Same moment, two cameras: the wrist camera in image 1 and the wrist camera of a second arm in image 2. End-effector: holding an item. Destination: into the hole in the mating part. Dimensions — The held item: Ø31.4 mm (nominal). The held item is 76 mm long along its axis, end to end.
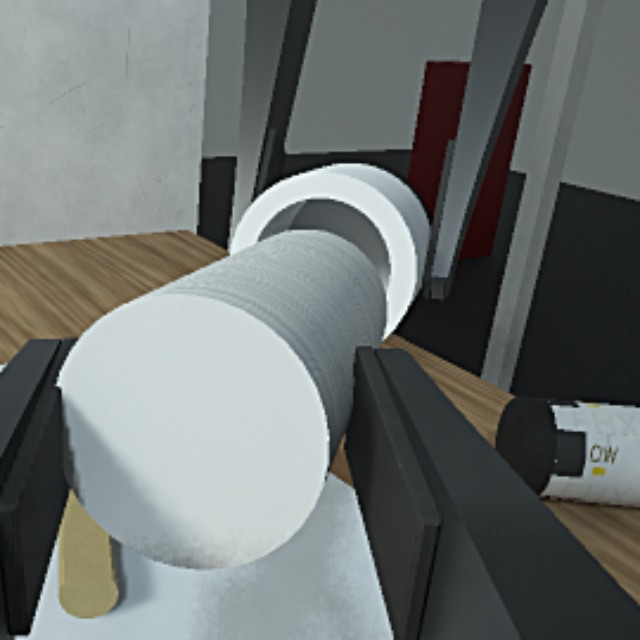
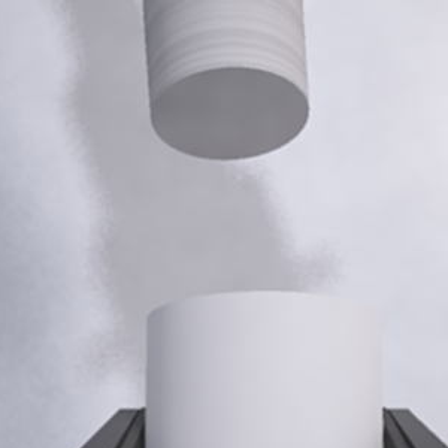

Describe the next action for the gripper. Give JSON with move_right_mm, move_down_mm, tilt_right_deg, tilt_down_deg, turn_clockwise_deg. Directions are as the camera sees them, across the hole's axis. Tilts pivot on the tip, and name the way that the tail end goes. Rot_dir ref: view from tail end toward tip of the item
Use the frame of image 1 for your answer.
{"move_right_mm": -6.6, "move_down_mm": -0.5, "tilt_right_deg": -4, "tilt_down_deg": 3, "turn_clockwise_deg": 0}
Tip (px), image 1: (304, 312)
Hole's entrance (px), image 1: (319, 270)
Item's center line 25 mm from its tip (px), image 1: (277, 339)
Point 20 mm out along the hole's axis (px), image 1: (298, 286)
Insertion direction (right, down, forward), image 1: [0.36, -0.31, 0.88]
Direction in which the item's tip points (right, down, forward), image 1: [0.29, -0.28, 0.92]
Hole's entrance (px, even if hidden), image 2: (263, 325)
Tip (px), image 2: (230, 120)
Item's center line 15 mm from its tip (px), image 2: (225, 44)
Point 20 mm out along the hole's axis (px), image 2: (263, 224)
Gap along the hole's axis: 41 mm
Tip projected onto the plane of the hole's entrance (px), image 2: (230, 325)
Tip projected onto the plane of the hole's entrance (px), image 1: (346, 273)

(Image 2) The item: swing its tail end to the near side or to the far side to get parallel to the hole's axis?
Far side

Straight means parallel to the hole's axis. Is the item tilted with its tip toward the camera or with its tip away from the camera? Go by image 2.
It's tilted 3° with its tip away from the camera.
